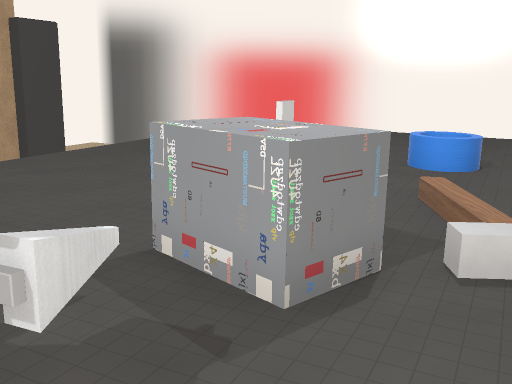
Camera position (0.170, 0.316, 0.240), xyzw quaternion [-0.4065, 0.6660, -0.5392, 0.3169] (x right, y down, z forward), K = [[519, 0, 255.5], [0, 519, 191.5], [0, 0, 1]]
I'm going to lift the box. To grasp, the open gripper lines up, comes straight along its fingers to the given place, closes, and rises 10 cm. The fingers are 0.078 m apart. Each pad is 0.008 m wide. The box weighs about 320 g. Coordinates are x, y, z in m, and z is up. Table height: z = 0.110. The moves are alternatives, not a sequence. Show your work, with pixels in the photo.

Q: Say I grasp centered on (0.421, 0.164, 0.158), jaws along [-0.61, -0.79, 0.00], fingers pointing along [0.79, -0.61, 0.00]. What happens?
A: Open fingertips: (216, 215) and (349, 223)
Their height above the table: 0.048 m
Way in: clear.
The fingers overlap it by 0.016 m from their tips.
They meet a corner or a slope.
That's too steep for friction to hold.
Answer: It slips out as the fingers close.

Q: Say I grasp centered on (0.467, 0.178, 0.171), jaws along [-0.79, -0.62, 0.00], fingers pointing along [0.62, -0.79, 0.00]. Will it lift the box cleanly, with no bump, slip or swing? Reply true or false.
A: Open fingertips: (174, 180) and (282, 192)
Their height above the table: 0.061 m
Way in: a finger hits the box at (272, 207).
Answer: false
